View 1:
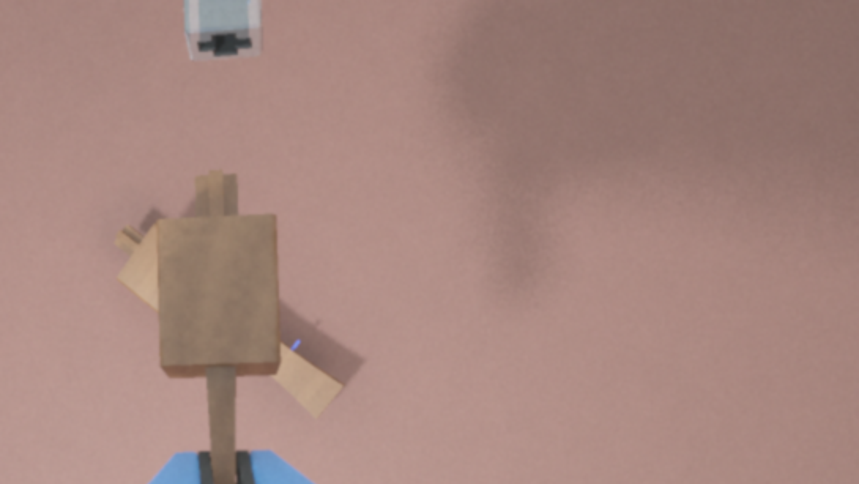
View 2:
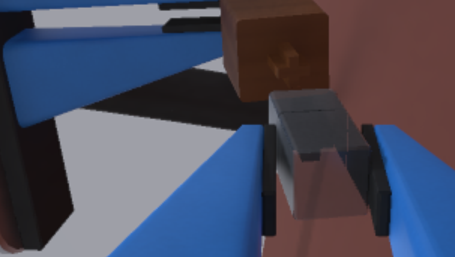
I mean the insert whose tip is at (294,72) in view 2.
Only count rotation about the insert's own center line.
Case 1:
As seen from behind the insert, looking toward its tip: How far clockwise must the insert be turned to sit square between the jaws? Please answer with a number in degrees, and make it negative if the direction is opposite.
4
